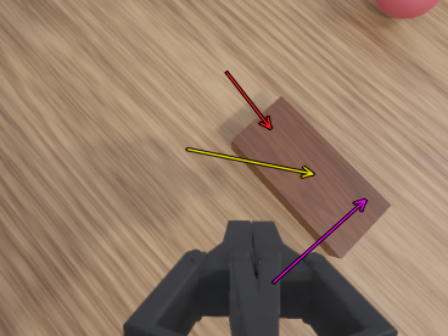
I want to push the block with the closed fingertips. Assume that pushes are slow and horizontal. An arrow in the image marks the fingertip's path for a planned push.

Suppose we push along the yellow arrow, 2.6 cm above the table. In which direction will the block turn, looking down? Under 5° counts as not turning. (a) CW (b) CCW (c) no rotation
a
